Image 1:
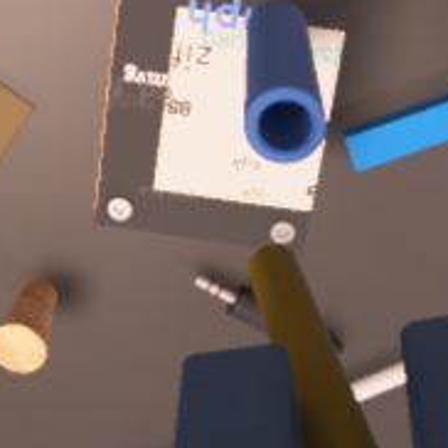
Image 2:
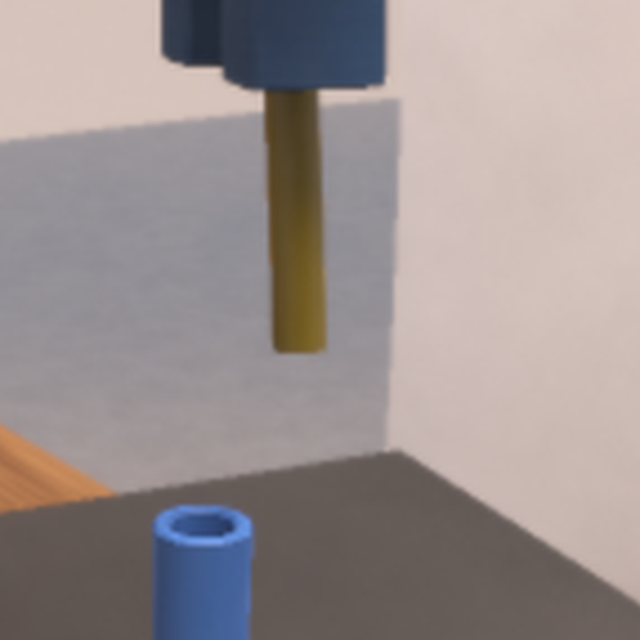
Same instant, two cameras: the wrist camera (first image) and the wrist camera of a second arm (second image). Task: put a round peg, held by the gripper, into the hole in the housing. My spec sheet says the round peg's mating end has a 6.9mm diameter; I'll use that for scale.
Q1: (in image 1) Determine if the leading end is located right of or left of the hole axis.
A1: left

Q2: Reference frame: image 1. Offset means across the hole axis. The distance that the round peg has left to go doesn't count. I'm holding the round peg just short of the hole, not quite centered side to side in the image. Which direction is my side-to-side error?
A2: Leftward.

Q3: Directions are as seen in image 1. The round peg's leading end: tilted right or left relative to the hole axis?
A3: left

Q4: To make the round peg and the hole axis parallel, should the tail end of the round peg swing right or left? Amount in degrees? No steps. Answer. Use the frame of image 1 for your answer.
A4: 9 degrees left

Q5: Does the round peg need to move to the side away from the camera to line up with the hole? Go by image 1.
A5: No
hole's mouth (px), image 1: [285, 126]
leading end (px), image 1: [272, 267]
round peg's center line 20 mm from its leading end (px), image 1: [302, 346]
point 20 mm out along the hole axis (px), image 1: [290, 180]
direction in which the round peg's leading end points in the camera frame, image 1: [-0.15, -0.24, 0.96]
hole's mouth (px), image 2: [202, 523]
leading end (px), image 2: [299, 349]
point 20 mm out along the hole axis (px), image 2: [206, 374]
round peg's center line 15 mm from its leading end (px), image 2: [296, 227]
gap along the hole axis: 23 mm
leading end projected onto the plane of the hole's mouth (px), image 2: [292, 525]
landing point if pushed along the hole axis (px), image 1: [270, 193]

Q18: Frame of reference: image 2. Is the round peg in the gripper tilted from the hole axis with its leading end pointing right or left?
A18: right
